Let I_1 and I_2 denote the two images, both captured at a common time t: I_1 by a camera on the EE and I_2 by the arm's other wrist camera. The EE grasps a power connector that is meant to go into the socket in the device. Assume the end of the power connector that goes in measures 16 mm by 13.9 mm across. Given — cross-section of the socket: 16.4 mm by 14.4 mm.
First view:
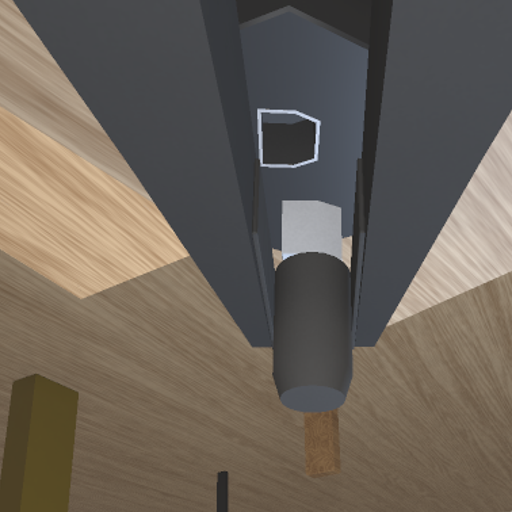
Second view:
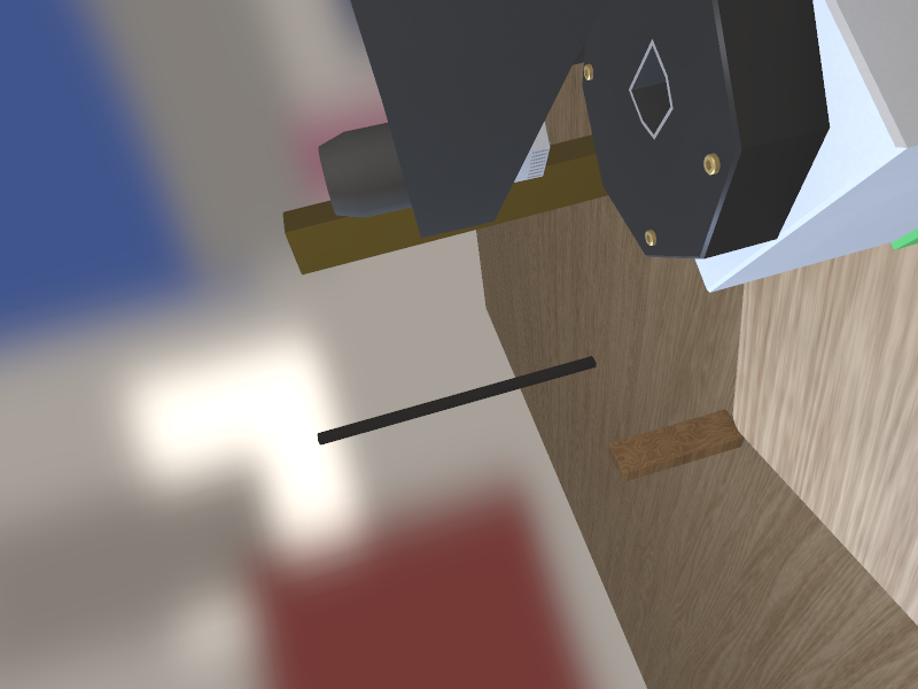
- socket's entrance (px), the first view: (288, 140)
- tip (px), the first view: (312, 223)
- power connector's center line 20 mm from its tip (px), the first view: (312, 293)
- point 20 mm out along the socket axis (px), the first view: (290, 201)
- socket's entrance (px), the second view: (651, 94)
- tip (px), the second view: (538, 135)
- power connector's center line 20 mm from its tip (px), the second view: (451, 154)
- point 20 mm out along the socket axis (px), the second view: (571, 114)
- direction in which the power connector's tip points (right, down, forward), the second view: [0.97, -0.23, 0.08]
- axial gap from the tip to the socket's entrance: 30.2 mm
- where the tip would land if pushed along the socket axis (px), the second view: (665, 104)
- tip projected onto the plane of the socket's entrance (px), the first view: (308, 128)

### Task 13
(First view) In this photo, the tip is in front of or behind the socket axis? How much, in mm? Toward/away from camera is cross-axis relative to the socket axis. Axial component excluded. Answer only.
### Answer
3.7 mm in front

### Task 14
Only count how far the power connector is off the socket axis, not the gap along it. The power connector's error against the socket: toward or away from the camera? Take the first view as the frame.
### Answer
Toward

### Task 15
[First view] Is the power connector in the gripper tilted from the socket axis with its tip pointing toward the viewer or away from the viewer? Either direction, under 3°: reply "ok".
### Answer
ok

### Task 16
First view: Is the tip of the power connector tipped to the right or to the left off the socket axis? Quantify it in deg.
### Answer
2° right

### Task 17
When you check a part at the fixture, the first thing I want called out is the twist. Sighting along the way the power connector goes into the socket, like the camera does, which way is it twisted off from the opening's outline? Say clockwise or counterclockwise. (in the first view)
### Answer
counterclockwise

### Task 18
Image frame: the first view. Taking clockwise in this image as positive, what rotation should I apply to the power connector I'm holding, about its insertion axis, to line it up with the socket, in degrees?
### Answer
+4°

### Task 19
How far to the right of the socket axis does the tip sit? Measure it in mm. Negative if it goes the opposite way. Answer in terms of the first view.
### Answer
+5.5

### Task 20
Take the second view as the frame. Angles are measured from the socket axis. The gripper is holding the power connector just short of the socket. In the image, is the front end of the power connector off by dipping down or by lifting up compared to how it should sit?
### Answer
down

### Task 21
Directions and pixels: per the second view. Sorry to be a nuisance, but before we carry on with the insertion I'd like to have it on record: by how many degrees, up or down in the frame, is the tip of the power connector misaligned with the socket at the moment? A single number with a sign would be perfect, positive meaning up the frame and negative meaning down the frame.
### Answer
-2°

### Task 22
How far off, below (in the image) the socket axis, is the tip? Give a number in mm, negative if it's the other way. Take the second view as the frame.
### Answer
+2.7

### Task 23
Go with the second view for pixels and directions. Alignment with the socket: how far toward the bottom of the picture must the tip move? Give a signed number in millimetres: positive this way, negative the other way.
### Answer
-2.7
